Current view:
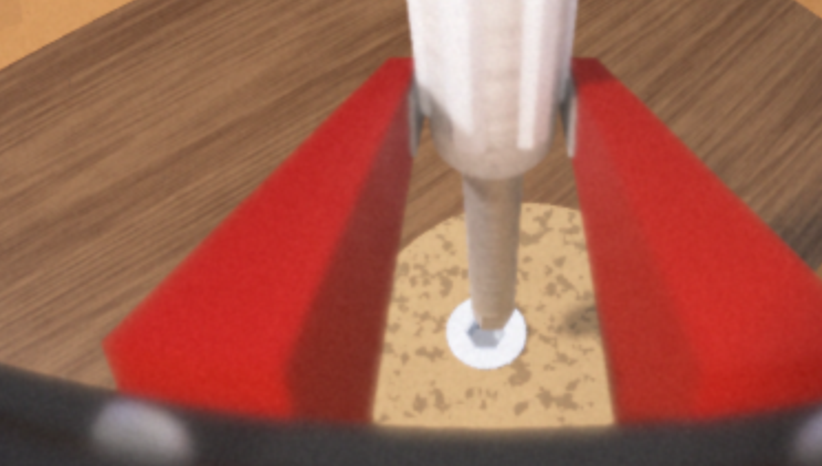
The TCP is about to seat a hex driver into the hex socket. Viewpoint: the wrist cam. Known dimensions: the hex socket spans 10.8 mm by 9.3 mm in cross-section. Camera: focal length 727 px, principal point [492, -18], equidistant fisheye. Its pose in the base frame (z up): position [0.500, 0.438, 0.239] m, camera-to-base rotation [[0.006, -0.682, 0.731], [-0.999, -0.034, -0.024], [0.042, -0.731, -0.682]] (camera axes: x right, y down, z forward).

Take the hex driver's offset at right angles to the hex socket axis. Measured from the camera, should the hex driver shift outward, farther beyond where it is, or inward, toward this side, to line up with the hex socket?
Outward
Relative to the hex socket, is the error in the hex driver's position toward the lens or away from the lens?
Toward the lens
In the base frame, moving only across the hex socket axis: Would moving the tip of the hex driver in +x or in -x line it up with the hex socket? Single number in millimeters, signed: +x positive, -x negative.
+6.1
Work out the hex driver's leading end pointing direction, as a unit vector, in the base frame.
[-0.01, -0.04, -1.00]
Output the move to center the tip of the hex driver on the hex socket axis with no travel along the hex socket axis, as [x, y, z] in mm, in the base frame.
[6.1, 0.4, 0.0]
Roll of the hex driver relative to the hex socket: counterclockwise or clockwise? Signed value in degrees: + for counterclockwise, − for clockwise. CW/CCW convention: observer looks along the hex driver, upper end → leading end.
+1
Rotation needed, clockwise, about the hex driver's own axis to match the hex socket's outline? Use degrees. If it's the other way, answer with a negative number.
+1
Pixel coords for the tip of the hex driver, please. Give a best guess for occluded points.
[492, 314]
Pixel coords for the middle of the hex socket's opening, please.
[486, 331]
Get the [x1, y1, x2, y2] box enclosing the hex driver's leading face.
[475, 299, 510, 328]
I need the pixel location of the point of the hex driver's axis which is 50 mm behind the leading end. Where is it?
[492, 212]
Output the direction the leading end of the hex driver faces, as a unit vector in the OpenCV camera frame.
[0.00, 0.74, 0.68]
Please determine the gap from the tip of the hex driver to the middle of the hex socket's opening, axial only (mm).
29.5 mm
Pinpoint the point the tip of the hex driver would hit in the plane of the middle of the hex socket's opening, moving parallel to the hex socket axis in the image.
[488, 351]
